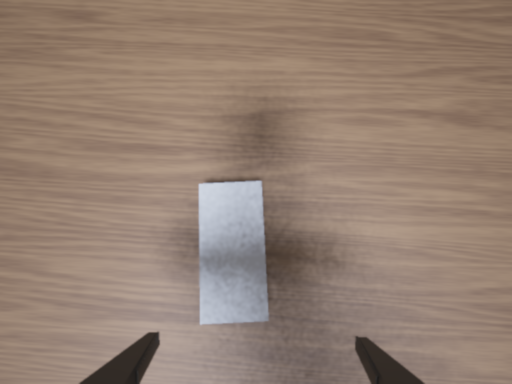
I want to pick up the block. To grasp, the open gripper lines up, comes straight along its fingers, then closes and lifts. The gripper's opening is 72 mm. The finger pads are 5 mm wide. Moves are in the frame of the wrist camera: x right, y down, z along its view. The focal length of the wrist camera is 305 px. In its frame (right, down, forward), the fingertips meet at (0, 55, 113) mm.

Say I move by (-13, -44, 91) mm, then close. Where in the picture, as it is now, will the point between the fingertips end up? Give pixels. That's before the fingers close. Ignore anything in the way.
(237, 207)

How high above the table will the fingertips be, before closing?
16 mm

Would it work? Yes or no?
Yes

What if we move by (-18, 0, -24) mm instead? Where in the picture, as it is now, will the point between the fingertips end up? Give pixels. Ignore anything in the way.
(193, 381)

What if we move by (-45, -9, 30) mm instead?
(160, 290)
